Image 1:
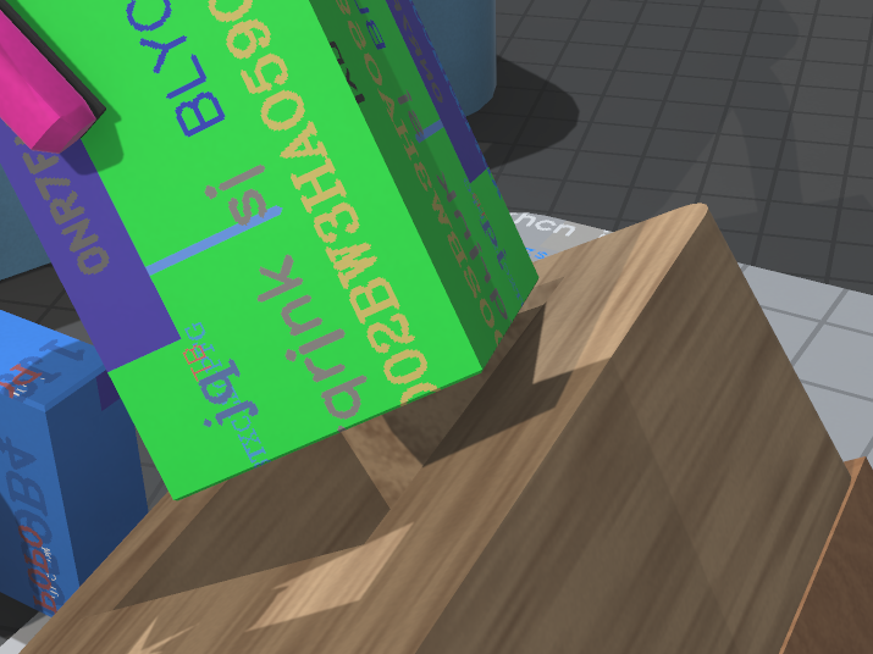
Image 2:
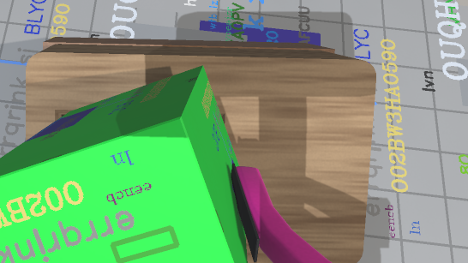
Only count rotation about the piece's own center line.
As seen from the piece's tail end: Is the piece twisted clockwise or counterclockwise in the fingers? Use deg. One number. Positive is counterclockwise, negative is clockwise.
22

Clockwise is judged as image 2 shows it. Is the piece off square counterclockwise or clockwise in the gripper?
counterclockwise

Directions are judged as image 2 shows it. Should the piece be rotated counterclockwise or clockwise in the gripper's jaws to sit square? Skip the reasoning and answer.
clockwise
